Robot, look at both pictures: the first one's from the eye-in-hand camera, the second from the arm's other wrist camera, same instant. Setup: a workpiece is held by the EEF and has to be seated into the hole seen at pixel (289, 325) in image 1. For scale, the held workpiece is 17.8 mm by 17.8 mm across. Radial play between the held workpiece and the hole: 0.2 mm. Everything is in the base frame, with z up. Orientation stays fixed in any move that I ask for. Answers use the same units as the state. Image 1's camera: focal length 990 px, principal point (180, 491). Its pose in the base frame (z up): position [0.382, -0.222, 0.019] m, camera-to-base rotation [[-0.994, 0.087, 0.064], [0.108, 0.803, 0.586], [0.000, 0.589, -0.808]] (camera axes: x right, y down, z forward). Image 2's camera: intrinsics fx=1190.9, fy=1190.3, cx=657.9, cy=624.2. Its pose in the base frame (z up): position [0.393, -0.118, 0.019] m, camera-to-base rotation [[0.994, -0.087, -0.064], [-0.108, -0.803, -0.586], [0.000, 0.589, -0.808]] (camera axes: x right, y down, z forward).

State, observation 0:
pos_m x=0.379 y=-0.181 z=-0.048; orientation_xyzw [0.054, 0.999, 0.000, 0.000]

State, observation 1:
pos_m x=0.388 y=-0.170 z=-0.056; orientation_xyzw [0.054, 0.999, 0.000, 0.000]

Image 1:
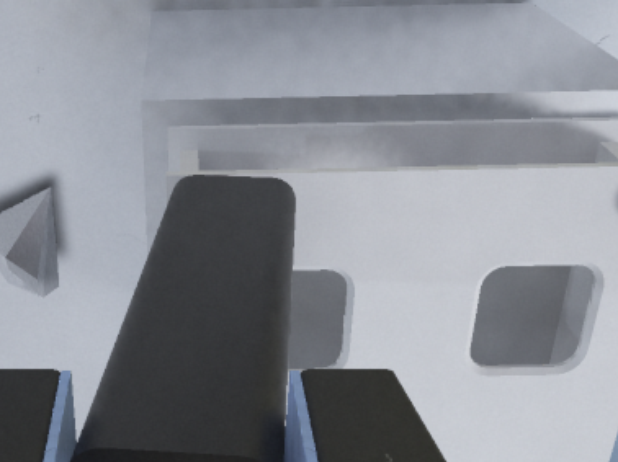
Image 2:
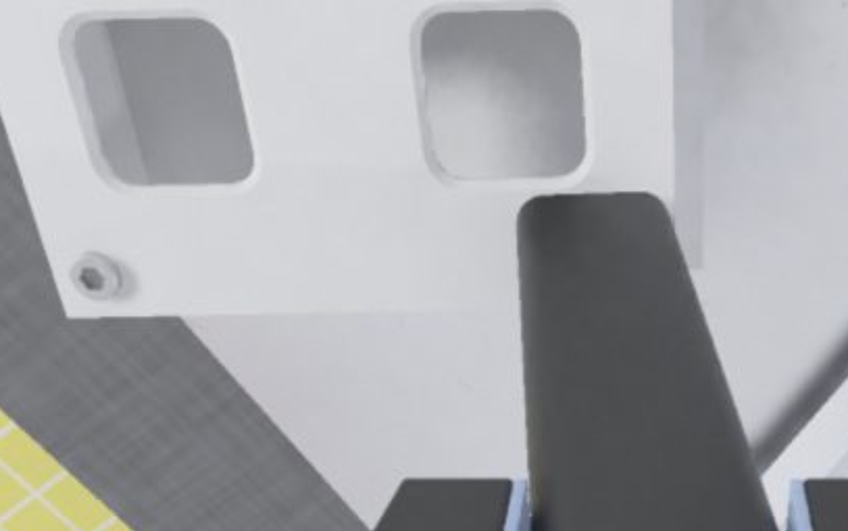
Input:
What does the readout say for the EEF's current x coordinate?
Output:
0.388 m

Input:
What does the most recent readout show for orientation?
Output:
[0.054, 0.999, 0.000, 0.000]

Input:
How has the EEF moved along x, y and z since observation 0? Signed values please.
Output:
x=0.009 y=0.011 z=-0.008

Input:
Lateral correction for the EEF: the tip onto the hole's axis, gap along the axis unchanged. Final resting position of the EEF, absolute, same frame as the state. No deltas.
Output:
x=0.380 y=-0.152 z=-0.056

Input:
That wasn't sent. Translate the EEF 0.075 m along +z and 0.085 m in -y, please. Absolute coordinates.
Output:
x=0.388 y=-0.255 z=0.019
